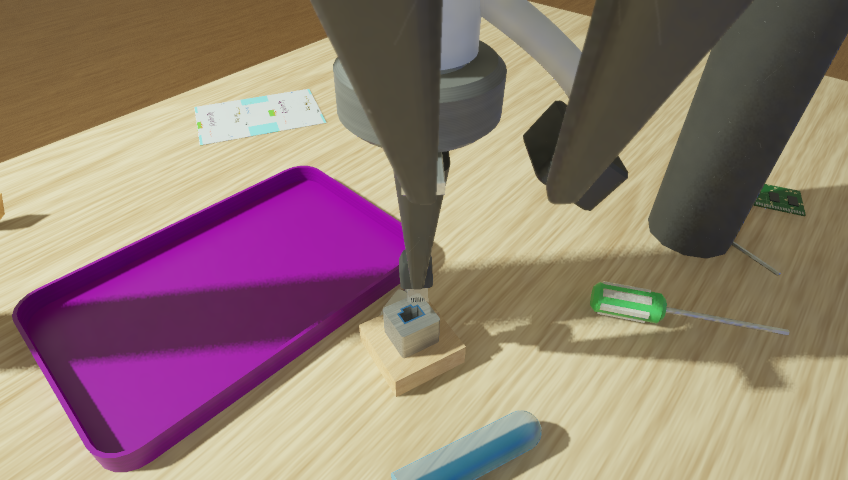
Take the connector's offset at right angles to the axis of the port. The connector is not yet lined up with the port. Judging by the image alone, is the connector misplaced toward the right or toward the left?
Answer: Toward the right
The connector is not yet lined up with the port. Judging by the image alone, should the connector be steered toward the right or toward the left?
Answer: Toward the left
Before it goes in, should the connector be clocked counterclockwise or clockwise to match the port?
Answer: counterclockwise
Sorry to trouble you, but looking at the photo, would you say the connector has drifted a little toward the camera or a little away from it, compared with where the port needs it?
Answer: away
